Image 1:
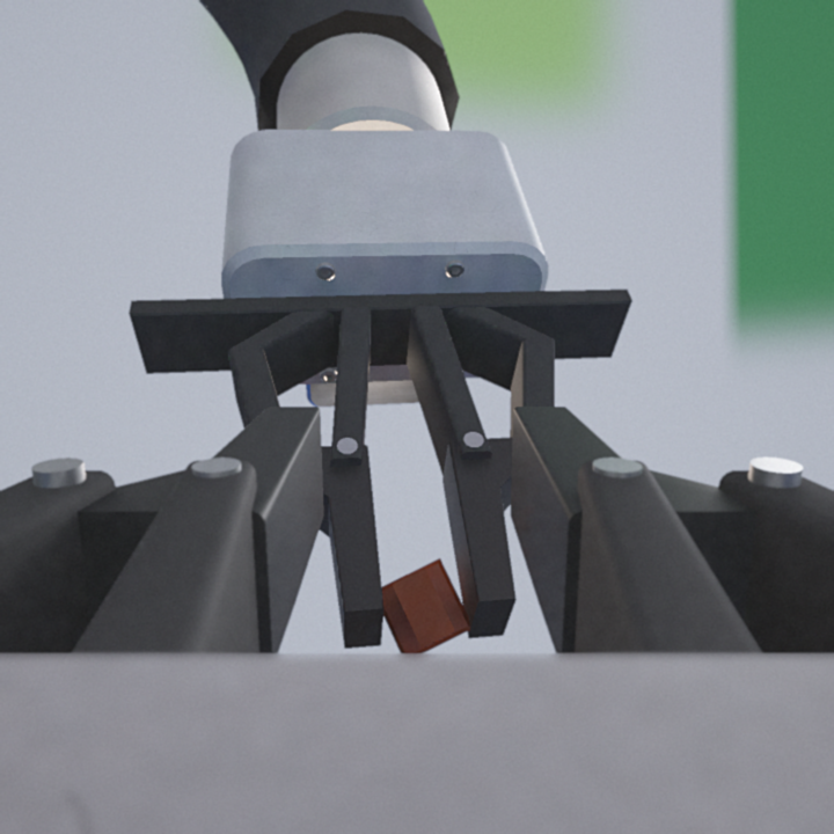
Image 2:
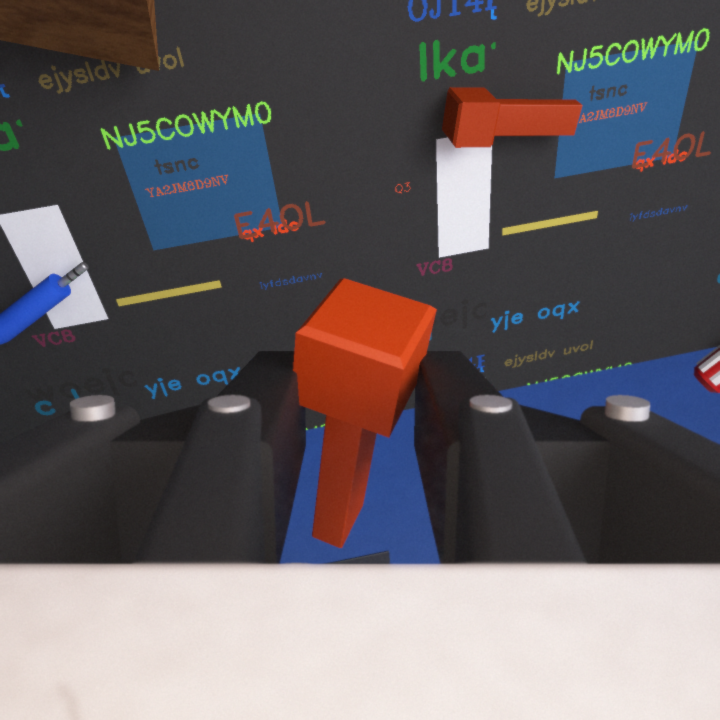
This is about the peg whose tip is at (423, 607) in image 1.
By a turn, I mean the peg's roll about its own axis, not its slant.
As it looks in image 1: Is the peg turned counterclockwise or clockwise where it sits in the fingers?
counterclockwise

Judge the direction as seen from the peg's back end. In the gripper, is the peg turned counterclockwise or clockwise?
clockwise

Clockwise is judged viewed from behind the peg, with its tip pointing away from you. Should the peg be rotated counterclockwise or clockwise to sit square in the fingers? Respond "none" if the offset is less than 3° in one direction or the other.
counterclockwise

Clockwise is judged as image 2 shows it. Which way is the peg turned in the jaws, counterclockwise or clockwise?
clockwise
